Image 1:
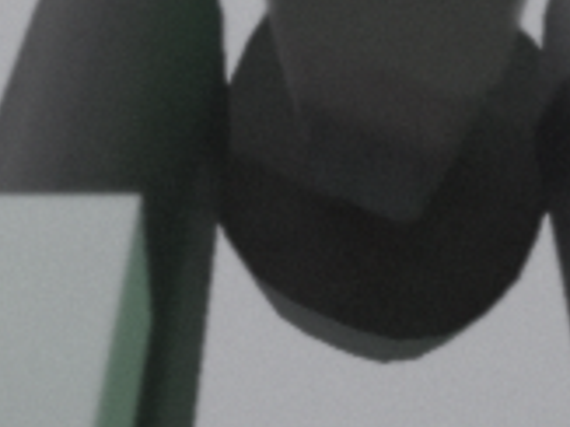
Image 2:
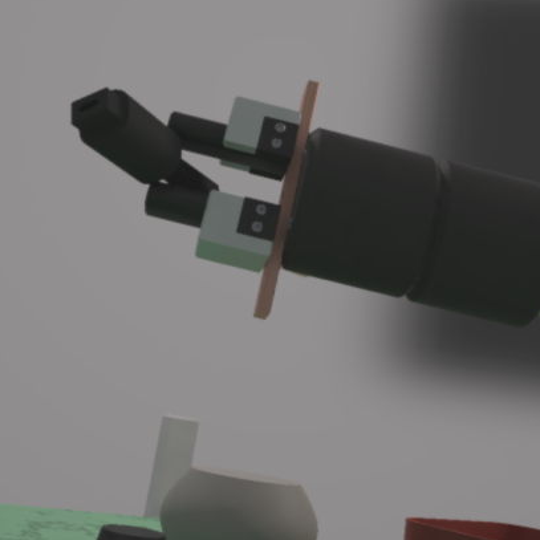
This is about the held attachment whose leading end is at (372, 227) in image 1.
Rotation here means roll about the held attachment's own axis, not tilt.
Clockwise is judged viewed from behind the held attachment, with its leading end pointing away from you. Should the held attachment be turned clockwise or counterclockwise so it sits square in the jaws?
Counterclockwise
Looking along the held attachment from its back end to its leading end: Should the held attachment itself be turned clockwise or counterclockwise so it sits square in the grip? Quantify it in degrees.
Counterclockwise, 21.7°
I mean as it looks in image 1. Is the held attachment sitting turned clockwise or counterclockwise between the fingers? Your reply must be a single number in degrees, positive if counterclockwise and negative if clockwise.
-21.7
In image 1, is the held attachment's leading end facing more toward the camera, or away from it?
Away
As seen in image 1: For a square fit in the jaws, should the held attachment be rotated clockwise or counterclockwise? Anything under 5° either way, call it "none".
Counterclockwise
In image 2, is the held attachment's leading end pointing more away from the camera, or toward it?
Toward
